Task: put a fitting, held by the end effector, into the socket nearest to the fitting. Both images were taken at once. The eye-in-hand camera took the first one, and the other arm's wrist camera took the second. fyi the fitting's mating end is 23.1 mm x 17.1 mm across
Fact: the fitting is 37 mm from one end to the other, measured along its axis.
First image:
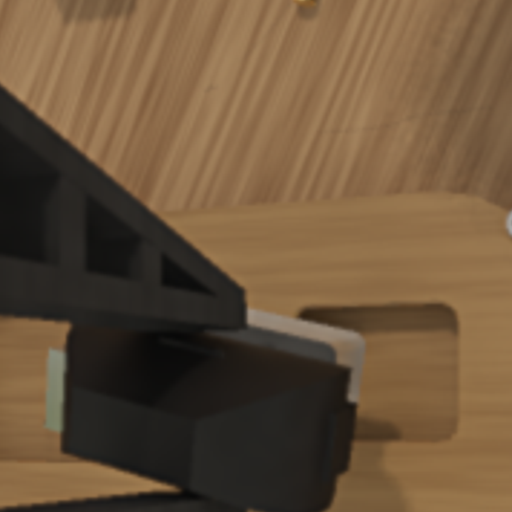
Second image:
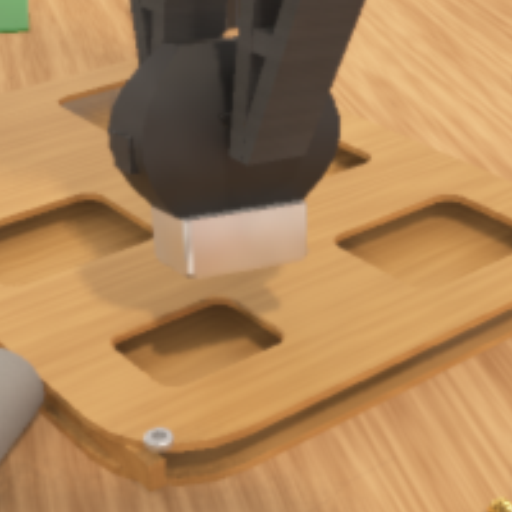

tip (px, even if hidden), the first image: (288, 376)
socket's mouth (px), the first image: (371, 373)
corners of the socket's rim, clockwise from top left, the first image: (290, 308), (457, 302), (457, 442), (290, 440)
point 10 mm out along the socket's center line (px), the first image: (350, 370)
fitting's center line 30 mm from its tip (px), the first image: (166, 423)
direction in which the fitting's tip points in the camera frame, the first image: [0.43, -0.21, 0.88]
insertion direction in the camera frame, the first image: [0.33, 0.00, 0.94]
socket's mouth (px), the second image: (197, 338)
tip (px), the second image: (231, 259)
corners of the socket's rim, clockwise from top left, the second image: (104, 339), (222, 292), (290, 337), (169, 390)
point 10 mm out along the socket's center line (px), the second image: (195, 289)
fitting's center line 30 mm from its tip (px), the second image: (221, 84)
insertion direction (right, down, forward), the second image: [0.01, 0.81, 0.59]
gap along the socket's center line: 12.7 mm
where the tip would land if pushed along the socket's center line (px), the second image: (232, 321)
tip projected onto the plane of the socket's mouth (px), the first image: (319, 379)

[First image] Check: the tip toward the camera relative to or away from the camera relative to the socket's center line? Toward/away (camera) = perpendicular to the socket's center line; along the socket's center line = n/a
away

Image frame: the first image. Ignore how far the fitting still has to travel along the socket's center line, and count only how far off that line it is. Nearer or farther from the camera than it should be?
farther

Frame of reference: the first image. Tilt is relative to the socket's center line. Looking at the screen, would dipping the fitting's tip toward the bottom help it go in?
Yes

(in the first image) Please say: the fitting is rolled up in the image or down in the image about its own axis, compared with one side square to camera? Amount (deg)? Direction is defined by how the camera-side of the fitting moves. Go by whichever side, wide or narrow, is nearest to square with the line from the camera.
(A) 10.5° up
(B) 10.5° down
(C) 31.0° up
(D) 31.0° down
D

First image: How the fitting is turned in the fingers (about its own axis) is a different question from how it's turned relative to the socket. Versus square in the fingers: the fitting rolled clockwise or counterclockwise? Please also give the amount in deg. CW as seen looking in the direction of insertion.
clockwise, 13.6°

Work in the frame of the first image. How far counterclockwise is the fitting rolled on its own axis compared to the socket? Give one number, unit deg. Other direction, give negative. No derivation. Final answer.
-12.9

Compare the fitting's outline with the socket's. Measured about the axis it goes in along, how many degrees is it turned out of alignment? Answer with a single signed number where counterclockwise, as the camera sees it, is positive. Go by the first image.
-12.9 degrees

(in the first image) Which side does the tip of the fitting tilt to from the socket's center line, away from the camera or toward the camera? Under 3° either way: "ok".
toward

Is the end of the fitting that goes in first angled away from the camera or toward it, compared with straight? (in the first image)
toward
